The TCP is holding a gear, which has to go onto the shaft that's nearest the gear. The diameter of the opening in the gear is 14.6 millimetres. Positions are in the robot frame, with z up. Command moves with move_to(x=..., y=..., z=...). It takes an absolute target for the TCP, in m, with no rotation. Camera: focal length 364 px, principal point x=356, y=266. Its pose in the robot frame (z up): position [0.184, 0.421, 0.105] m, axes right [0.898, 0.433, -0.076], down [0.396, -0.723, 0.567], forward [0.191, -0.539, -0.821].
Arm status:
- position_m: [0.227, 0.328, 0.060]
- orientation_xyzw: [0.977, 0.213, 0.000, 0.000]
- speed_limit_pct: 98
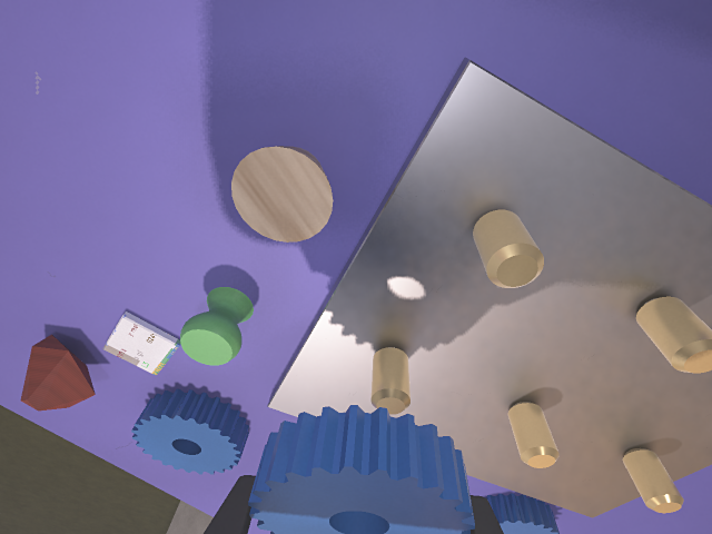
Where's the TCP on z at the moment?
0.060

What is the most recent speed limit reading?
98%
